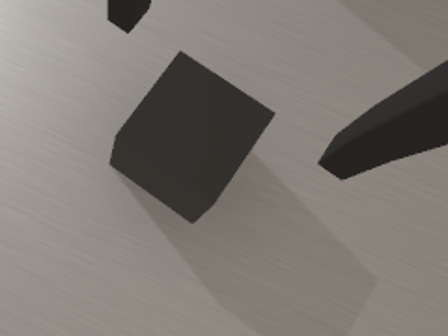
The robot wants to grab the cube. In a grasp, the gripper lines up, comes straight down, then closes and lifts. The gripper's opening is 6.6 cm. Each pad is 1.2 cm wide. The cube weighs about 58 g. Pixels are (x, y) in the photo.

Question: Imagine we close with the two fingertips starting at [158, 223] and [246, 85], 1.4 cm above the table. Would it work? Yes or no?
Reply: Yes
